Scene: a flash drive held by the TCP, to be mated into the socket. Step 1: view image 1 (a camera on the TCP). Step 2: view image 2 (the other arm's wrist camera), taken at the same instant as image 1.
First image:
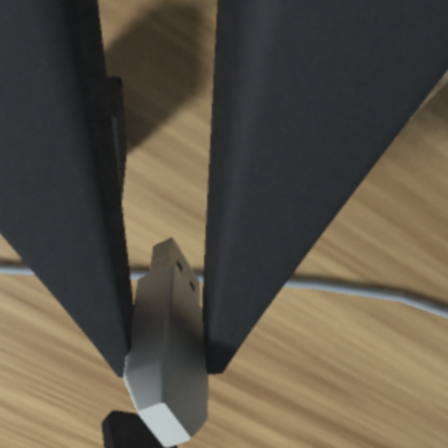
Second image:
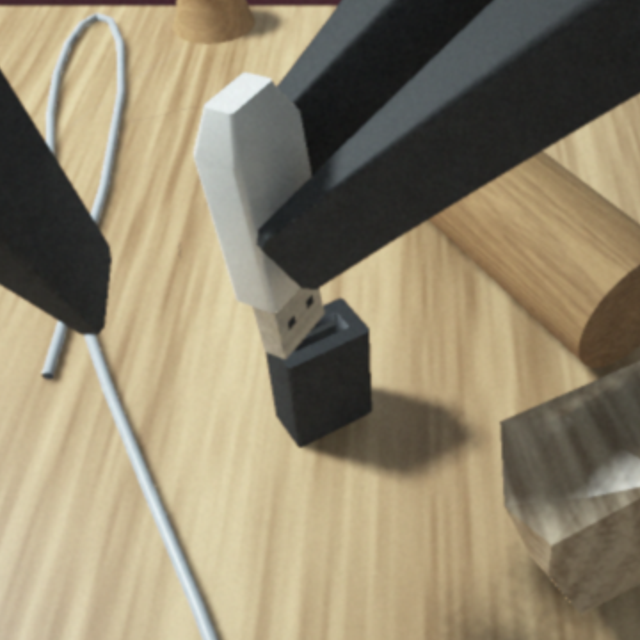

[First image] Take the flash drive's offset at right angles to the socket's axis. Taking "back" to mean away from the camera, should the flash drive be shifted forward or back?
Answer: forward
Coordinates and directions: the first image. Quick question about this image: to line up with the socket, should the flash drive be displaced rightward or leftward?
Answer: It should be displaced leftward.
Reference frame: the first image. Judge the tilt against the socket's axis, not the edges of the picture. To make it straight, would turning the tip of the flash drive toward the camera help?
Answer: No
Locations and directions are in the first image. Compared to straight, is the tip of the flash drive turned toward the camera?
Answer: Yes
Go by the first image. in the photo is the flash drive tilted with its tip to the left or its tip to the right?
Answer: right
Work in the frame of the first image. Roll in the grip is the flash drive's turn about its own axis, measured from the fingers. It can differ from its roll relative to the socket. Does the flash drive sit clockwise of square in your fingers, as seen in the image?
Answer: No
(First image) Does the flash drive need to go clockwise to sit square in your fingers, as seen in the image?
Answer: Yes
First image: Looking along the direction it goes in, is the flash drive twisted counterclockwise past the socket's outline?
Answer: Yes.
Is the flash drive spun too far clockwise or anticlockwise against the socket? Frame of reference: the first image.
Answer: anticlockwise
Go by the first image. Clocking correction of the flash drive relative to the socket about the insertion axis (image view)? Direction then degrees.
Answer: CW 27 deg
